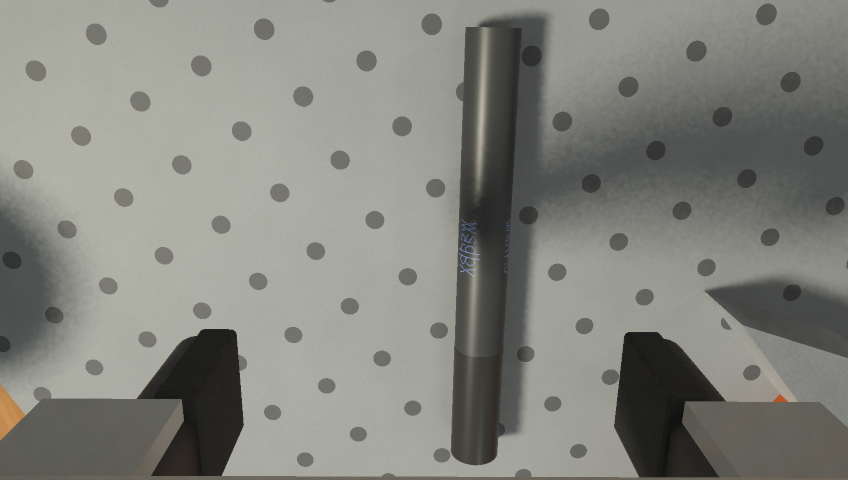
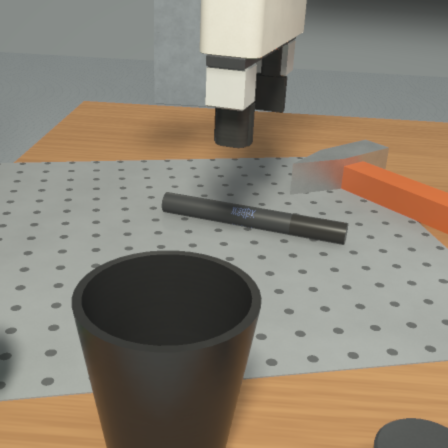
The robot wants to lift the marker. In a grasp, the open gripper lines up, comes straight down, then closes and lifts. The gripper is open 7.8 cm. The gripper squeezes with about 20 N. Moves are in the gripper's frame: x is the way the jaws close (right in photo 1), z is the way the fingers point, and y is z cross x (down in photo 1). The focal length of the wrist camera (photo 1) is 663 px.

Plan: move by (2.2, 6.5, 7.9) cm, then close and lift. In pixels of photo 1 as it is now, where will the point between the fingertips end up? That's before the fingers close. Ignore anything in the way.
(484, 431)

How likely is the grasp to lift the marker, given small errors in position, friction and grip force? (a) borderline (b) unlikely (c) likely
c

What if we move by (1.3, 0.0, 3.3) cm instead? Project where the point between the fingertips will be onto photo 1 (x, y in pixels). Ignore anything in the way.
(477, 315)

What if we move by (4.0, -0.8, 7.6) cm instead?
(552, 235)

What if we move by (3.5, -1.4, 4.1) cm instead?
(563, 254)
